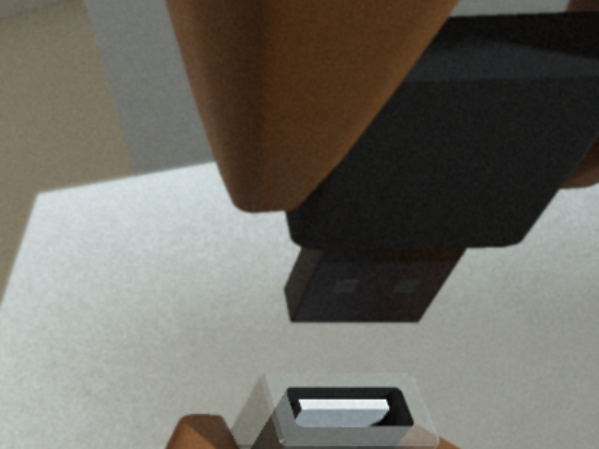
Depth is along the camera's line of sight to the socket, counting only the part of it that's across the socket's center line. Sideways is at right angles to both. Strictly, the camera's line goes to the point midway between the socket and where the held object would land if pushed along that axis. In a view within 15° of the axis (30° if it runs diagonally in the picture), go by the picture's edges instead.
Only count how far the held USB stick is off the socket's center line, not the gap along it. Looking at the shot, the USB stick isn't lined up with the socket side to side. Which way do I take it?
Right
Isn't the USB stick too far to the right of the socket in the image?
No
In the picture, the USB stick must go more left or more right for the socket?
More right
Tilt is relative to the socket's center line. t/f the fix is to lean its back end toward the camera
false
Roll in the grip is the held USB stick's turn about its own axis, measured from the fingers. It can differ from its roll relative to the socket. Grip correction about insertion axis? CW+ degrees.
-10°
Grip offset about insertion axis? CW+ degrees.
+10°
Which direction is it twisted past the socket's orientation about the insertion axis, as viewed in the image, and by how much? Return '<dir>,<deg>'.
clockwise,4
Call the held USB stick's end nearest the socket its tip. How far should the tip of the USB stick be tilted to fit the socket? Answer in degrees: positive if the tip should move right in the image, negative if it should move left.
-2°
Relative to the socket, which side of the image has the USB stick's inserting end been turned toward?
Right
